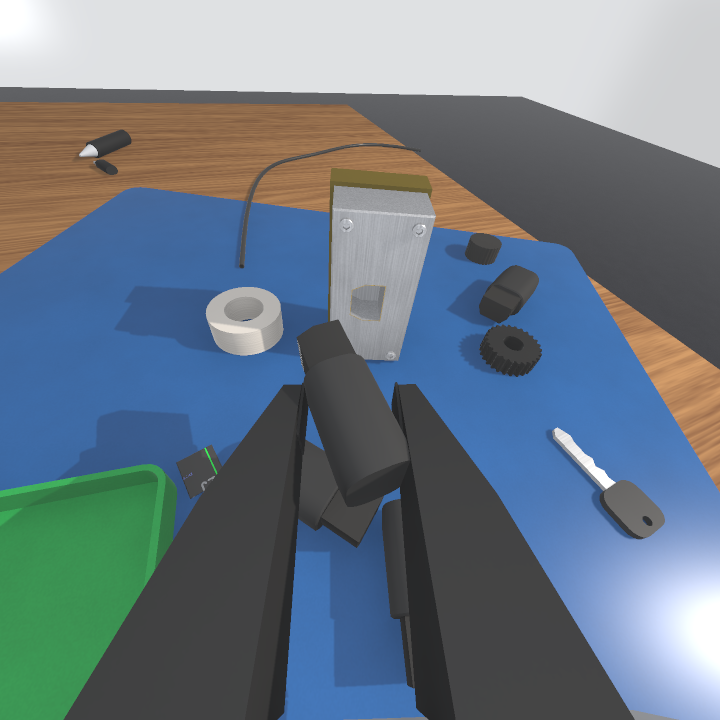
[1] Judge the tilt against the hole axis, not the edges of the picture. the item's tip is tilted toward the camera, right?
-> yes

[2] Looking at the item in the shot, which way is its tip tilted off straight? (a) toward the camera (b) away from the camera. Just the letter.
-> a

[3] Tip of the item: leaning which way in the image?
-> Left

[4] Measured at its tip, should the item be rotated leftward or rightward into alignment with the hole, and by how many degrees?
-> Rightward, 21°

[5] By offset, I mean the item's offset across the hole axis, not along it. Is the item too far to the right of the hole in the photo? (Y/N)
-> N

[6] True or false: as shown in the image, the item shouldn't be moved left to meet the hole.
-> True

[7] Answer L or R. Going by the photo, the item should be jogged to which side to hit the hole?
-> R

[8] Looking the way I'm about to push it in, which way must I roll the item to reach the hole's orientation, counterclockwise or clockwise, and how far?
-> Clockwise, 4°.

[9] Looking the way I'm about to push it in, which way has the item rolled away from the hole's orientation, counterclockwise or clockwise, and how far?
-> Counterclockwise, 4°.

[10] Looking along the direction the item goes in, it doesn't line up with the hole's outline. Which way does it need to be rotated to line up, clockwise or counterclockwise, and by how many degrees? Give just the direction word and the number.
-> clockwise 4

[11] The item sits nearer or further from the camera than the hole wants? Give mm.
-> Nearer, 19.6 mm.
